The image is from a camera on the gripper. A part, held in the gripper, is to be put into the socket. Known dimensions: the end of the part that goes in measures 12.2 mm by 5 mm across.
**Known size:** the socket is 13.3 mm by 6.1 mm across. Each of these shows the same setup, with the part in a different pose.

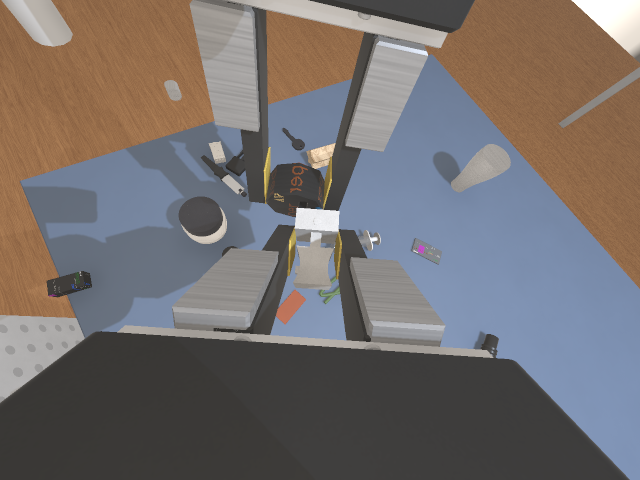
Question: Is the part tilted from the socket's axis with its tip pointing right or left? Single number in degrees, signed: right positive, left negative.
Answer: 0

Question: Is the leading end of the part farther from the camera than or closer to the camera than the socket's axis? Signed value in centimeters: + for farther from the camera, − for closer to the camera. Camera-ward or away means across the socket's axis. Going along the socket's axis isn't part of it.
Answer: 0.21

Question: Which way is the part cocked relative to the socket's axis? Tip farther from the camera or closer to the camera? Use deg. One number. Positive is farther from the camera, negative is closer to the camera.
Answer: 0

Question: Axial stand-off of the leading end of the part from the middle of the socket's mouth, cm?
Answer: 0.17 cm

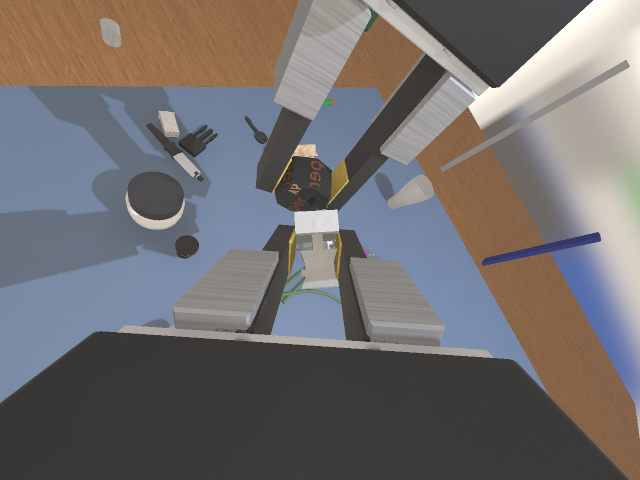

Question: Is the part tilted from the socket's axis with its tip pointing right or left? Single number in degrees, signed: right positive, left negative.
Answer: -7

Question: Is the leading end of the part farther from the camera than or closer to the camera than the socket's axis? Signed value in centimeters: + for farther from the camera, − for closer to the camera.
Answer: 0.11

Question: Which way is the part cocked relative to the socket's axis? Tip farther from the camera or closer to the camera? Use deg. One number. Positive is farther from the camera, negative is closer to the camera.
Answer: -7

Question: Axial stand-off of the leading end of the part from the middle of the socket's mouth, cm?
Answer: 0.65 cm

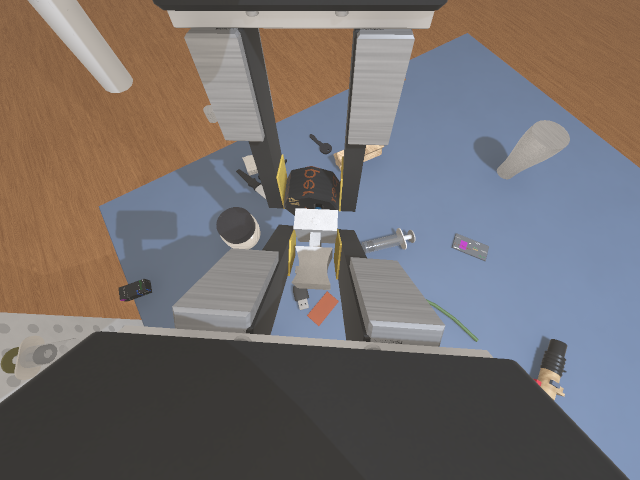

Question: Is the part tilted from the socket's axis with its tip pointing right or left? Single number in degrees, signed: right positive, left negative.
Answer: 0

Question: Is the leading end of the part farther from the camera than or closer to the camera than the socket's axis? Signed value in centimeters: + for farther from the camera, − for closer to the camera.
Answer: -0.01

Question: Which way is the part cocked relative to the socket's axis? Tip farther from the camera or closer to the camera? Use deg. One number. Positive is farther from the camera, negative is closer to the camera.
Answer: 0

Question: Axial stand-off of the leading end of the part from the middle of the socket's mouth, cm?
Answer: 0.23 cm

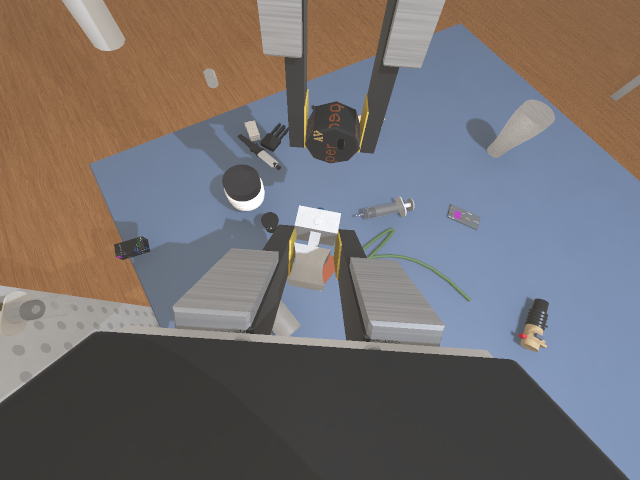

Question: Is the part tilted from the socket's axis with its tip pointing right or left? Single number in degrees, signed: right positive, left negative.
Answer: 7

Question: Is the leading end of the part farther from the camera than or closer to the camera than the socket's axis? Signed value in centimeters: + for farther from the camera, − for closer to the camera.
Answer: 0.93

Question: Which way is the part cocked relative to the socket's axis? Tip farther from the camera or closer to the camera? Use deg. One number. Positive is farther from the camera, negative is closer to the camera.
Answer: 1

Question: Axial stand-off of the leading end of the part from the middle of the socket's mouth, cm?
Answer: 5.13 cm

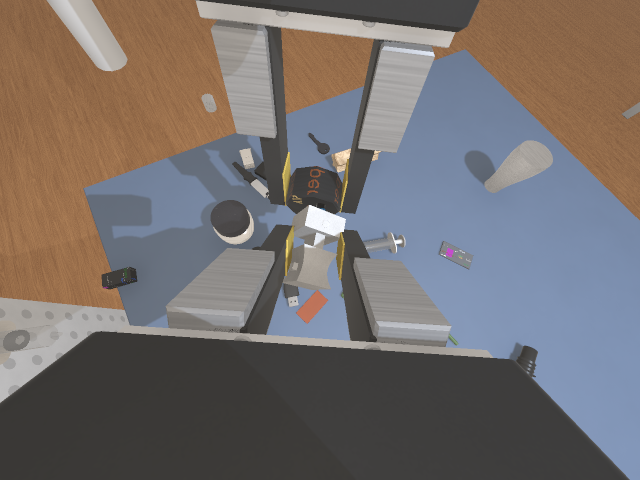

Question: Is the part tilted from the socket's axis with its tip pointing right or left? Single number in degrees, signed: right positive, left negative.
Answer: 4

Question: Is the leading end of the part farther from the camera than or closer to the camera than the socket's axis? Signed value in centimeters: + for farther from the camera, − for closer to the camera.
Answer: -0.30

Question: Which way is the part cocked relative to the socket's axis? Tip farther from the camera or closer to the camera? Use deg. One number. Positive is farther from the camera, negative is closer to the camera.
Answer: 0

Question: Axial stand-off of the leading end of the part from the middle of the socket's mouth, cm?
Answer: 0.42 cm

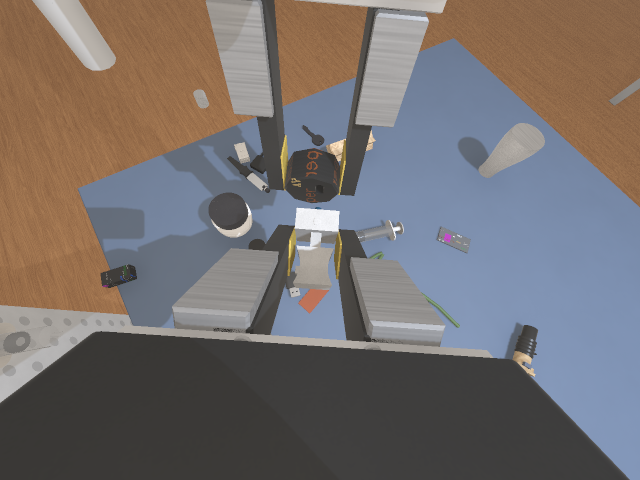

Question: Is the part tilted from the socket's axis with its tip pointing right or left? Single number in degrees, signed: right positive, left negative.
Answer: 0

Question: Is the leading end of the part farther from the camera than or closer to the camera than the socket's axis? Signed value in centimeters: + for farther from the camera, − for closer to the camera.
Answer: 0.00

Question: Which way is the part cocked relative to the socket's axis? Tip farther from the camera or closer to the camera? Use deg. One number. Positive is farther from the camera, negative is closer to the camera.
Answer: 0

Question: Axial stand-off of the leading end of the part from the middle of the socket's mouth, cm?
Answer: 1.69 cm

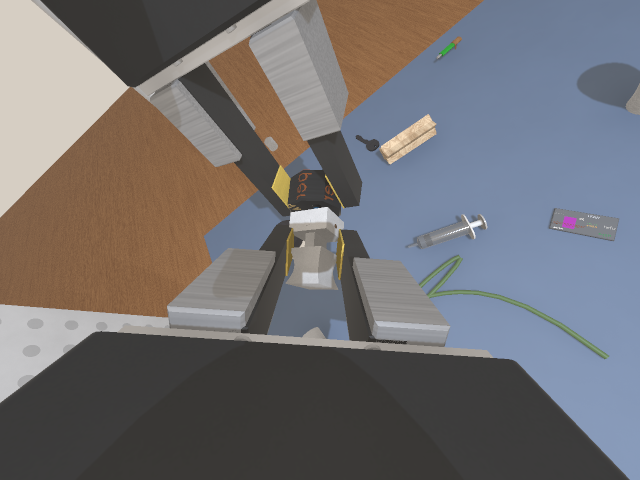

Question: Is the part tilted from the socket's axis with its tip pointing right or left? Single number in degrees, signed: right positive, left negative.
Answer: 0

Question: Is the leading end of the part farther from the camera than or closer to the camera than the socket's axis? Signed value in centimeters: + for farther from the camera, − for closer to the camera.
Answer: -0.05

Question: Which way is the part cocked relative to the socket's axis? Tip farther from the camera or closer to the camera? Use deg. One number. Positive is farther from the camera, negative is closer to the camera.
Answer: 0

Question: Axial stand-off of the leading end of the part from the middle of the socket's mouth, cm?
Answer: 0.18 cm

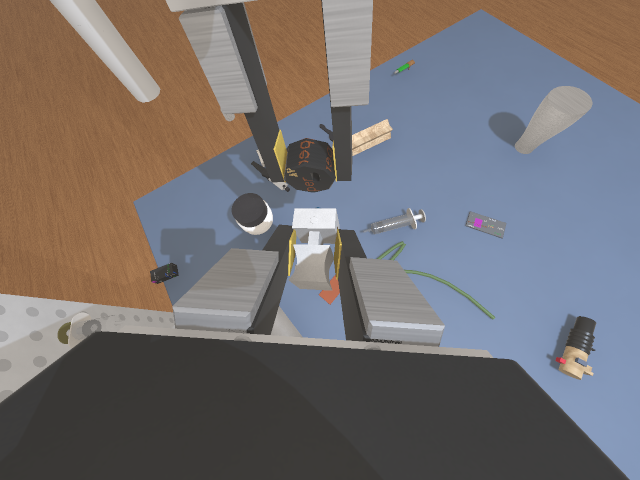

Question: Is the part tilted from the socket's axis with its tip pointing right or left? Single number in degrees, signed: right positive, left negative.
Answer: 1

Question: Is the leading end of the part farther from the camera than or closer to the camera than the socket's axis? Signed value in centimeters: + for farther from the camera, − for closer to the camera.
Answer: -0.30

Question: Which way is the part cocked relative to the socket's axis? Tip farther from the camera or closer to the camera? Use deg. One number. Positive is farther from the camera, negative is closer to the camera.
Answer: 3

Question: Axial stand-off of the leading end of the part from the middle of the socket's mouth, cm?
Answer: 2.94 cm
